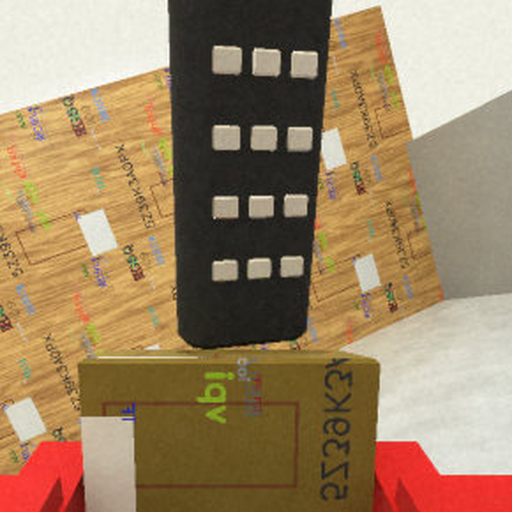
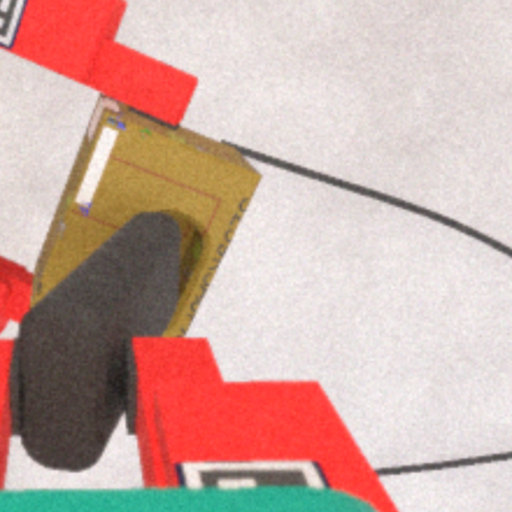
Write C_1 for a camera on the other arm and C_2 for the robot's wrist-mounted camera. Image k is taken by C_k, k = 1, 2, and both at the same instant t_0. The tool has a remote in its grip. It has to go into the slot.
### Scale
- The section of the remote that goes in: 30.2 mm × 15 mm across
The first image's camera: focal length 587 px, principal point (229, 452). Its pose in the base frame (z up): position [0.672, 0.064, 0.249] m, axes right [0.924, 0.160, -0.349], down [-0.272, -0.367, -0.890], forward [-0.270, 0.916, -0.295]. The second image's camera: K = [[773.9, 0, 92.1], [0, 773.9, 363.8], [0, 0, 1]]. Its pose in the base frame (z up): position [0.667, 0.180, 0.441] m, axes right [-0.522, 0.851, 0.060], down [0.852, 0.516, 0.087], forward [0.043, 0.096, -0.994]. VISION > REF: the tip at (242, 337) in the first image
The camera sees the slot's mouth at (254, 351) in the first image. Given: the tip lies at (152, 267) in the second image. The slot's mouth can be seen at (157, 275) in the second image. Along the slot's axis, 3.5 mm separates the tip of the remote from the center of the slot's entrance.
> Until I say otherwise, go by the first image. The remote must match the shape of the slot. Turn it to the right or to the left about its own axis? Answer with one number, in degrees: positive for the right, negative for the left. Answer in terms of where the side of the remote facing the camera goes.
-21
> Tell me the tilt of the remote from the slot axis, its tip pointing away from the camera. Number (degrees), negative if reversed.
16
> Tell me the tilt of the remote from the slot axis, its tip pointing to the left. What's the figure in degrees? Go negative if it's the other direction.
1
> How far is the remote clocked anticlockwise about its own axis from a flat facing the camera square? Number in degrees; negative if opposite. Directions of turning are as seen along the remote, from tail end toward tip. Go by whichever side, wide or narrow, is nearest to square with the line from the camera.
23
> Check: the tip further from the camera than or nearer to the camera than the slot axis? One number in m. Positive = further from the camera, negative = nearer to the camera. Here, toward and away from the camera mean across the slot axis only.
-0.003
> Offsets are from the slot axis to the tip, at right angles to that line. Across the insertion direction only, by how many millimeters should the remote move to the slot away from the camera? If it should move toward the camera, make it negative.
+3 mm
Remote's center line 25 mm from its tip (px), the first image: (245, 223)
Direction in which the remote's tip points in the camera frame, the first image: [-0.01, 0.88, 0.48]
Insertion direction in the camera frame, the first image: [0.00, 0.98, 0.21]
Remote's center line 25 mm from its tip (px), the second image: (134, 291)
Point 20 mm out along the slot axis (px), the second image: (165, 302)
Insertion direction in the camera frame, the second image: [-0.03, -0.44, 0.90]
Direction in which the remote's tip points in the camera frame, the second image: [0.24, -0.35, 0.91]
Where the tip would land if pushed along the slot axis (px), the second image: (151, 262)
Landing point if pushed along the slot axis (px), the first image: (242, 352)
